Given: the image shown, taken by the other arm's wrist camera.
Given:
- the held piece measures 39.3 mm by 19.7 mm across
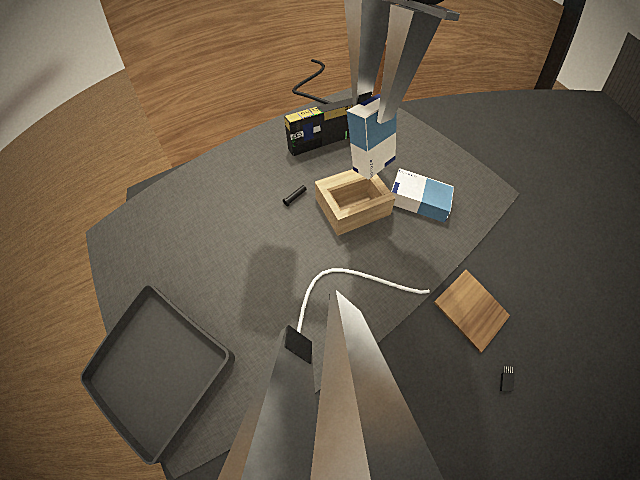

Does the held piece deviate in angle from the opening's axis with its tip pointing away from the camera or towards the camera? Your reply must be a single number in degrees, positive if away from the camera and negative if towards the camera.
-1.1
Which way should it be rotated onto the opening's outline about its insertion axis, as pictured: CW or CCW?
CW
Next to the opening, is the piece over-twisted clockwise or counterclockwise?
counterclockwise
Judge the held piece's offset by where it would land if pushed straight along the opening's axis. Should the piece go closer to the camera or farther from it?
Closer
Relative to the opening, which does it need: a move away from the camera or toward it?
toward
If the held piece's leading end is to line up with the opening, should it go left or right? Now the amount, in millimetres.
Left, 15 mm
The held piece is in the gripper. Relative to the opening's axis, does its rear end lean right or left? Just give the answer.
Left
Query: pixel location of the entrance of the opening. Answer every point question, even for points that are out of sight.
(356, 191)
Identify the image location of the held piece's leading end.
(374, 165)
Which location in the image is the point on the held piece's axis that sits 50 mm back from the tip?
(373, 121)
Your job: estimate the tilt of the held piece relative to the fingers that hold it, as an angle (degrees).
12.3 degrees
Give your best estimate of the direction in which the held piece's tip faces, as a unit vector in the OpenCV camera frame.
[0.16, 0.56, 0.81]
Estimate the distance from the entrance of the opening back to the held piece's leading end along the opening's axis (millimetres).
25 mm
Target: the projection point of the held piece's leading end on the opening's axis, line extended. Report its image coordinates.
(358, 173)
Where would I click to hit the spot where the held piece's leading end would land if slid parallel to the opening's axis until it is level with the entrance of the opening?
(371, 183)
